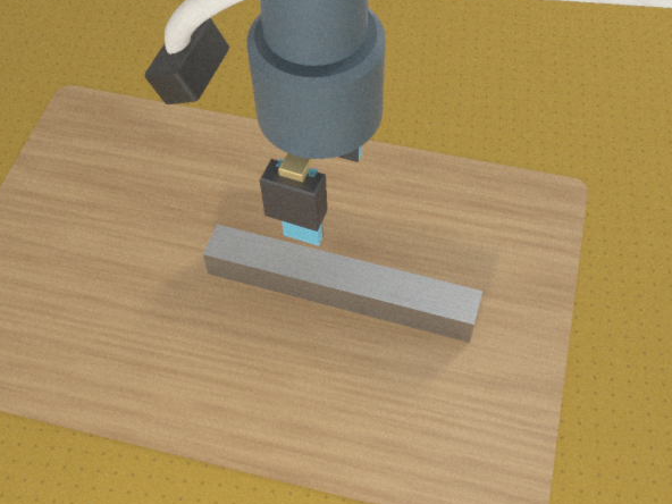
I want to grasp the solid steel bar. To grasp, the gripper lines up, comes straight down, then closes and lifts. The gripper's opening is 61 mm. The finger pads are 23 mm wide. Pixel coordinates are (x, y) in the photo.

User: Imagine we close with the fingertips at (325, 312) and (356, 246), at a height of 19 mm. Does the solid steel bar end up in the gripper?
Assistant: Yes
